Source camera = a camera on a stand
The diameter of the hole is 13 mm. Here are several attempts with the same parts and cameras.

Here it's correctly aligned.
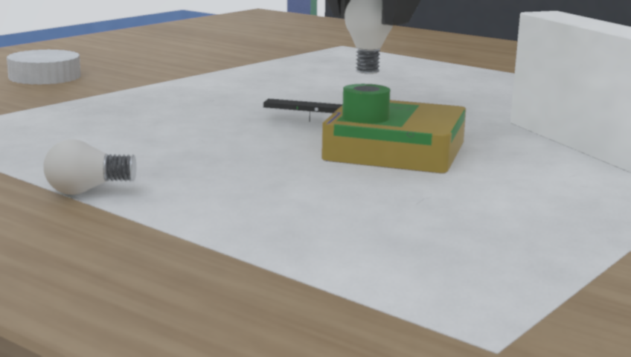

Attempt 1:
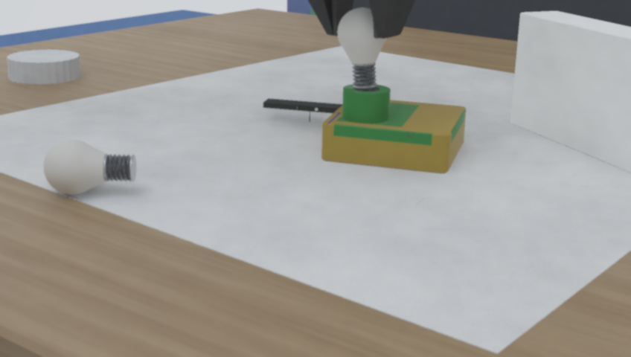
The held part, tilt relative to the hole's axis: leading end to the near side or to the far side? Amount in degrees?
2° to the near side
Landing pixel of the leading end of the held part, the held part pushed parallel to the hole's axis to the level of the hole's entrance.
[364, 87]
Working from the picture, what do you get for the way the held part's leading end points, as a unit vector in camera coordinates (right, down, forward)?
[0.07, 0.96, 0.28]
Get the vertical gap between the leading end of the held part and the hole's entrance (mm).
0.7

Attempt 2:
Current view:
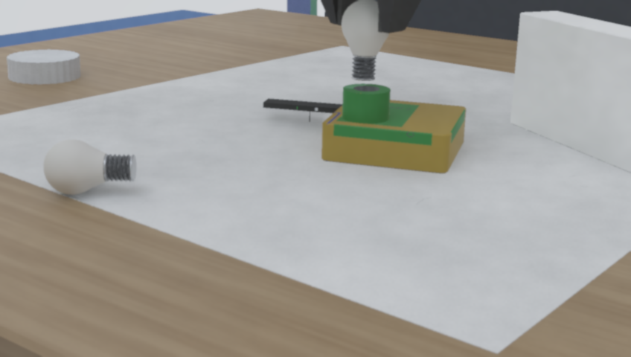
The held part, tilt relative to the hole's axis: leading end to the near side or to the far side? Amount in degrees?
3° to the near side
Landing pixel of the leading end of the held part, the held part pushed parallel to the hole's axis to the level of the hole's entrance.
[362, 88]
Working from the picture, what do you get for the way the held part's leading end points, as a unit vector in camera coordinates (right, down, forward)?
[-0.04, 0.96, 0.27]
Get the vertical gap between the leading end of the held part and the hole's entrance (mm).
4.8

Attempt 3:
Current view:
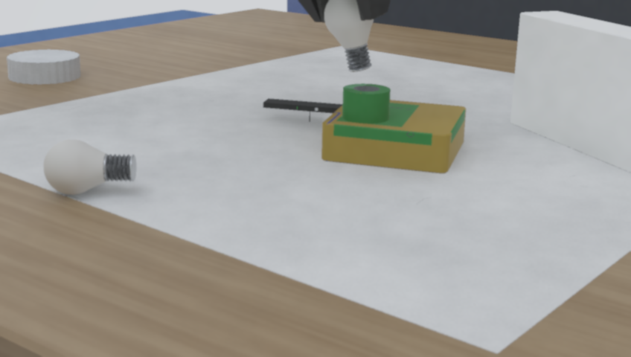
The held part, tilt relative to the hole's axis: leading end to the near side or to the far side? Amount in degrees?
2° to the far side
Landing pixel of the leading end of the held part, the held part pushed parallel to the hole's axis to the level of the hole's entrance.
[359, 87]
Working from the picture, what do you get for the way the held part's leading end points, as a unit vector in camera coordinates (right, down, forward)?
[0.22, 0.92, 0.33]
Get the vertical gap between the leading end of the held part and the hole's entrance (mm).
9.5

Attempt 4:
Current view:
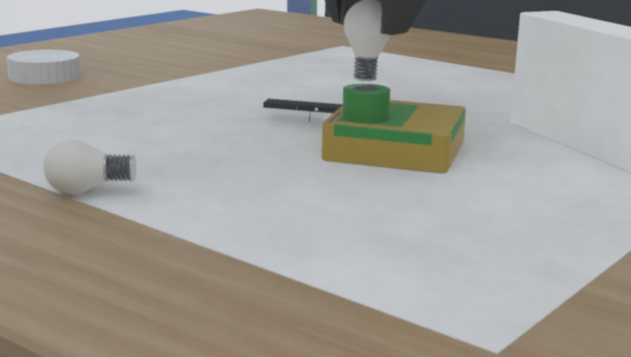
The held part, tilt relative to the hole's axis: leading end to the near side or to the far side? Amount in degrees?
2° to the far side
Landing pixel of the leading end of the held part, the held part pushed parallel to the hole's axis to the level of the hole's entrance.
[364, 88]
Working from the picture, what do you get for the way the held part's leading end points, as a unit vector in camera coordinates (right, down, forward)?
[-0.05, 0.94, 0.35]
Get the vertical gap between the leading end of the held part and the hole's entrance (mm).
4.6

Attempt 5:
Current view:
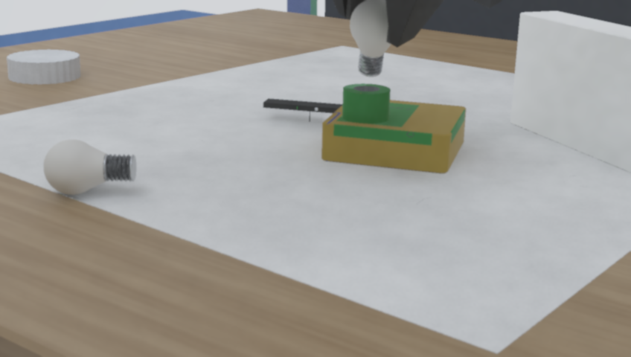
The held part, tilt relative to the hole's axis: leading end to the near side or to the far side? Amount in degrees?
24° to the far side
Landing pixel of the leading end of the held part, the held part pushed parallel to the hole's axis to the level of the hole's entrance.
[369, 88]
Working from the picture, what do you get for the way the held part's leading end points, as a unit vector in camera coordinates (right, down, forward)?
[-0.06, 0.73, 0.68]
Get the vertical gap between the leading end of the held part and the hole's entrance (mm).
8.9

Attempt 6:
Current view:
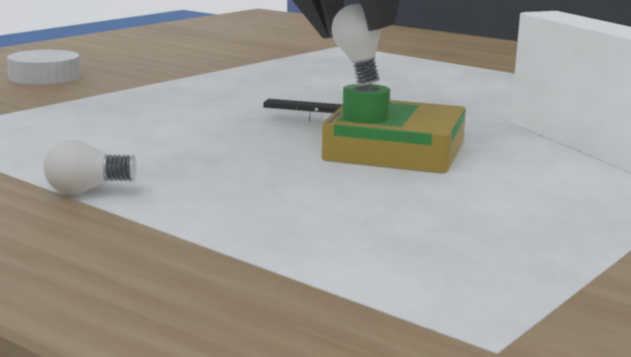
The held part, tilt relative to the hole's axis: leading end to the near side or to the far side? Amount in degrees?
5° to the near side
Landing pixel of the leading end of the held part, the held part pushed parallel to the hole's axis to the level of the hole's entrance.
[368, 89]
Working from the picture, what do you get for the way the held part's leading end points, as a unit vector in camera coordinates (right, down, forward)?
[0.23, 0.95, 0.21]
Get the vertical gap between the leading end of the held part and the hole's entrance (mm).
3.6

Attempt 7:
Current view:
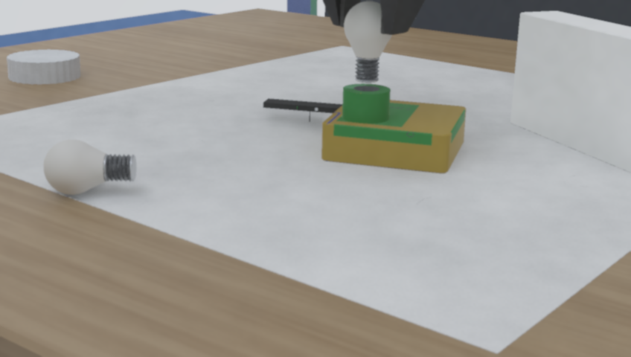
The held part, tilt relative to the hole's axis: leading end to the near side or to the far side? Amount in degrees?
0°
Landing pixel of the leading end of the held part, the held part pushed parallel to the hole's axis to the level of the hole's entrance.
[366, 88]
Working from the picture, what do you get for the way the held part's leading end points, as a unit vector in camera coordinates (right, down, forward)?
[-0.02, 0.95, 0.32]
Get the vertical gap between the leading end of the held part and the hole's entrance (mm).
4.0
